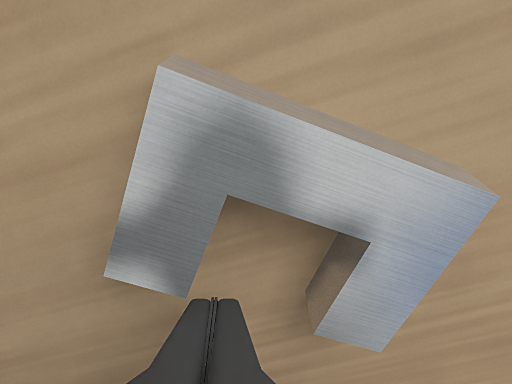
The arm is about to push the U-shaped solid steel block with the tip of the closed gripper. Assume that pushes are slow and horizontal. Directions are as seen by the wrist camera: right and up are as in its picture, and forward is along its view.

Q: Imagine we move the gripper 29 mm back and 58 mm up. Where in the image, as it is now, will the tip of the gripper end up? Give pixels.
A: (199, 97)

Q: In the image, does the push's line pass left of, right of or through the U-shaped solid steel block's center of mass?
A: Left of it

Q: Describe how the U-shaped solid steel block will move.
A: It slides, and turns clockwise by about 55° (seen from above).
